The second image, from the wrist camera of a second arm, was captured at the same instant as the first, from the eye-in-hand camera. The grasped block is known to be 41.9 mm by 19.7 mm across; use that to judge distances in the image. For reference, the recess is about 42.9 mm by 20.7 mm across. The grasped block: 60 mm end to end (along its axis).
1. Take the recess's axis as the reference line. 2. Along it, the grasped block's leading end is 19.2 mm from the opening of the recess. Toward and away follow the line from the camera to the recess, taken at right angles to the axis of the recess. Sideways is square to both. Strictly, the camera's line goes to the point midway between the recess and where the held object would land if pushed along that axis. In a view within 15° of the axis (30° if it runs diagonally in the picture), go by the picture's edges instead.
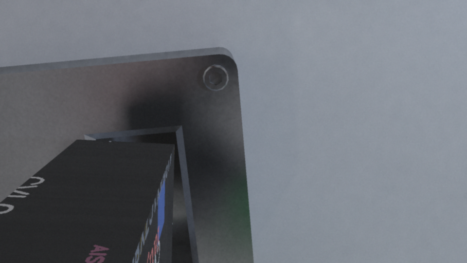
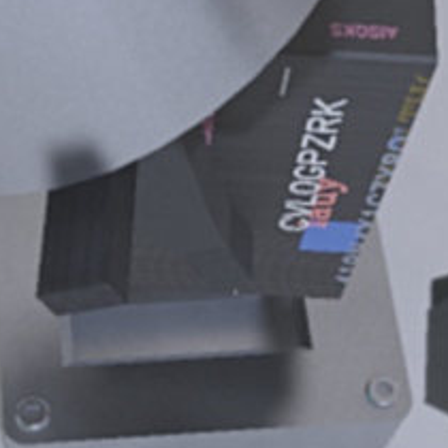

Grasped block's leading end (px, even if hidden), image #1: (127, 233)
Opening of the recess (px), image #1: (146, 214)
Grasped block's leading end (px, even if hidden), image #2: (218, 244)
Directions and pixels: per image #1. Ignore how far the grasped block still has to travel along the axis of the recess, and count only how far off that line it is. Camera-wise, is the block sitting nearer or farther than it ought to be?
nearer
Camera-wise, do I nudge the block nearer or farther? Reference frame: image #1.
farther
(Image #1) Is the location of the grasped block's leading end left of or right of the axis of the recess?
Left
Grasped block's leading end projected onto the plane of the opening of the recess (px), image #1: (143, 197)
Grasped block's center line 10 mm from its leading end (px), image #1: (116, 259)
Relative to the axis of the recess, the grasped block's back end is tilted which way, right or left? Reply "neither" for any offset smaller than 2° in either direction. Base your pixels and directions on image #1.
neither
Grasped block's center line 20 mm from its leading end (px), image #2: (231, 177)
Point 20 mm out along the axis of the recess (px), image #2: (190, 244)
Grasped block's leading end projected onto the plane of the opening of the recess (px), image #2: (208, 297)
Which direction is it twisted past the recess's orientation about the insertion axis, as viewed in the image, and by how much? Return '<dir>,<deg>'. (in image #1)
clockwise,9
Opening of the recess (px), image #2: (181, 300)
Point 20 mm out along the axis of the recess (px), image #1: (130, 256)
